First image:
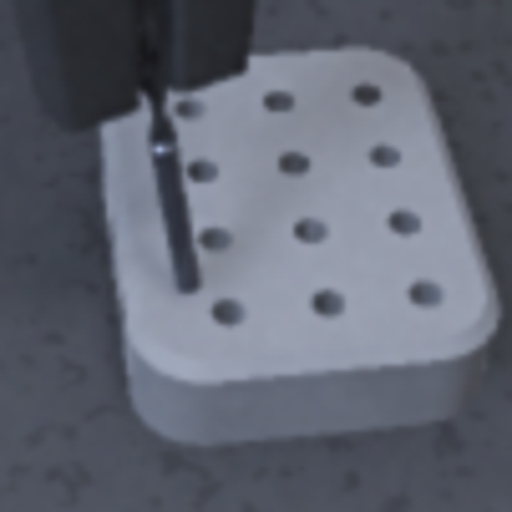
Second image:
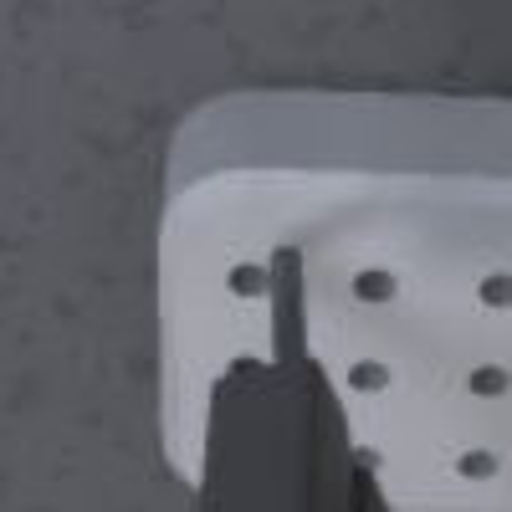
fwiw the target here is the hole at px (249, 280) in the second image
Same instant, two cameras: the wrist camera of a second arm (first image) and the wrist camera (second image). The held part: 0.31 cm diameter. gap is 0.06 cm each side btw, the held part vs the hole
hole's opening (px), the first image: [229, 312]
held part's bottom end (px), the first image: [189, 286]
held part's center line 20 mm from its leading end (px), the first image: [166, 160]
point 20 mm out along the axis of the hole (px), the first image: [234, 193]
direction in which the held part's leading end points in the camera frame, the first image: [0.12, 0.67, 0.73]
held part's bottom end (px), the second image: [284, 257]
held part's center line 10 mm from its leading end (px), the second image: [288, 319]
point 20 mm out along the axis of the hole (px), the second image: [239, 430]
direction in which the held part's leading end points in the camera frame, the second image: [-0.04, -0.57, 0.82]
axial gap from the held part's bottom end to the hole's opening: 1.6 mm
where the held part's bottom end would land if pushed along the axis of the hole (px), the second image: [285, 246]
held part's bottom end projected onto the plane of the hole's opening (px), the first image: [189, 295]
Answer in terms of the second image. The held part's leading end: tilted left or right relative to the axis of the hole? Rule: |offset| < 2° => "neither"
left
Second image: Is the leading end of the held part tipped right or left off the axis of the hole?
left
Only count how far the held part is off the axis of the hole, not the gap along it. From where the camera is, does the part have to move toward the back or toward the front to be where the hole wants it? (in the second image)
back
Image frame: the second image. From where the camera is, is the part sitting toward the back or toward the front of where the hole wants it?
front
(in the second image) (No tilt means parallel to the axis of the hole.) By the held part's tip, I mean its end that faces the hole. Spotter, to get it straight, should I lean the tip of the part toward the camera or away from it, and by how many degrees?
Toward the camera, 7°
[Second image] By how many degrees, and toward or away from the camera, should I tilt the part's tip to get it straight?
7 degrees, toward the camera.
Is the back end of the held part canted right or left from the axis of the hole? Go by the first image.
left
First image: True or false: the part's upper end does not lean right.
true
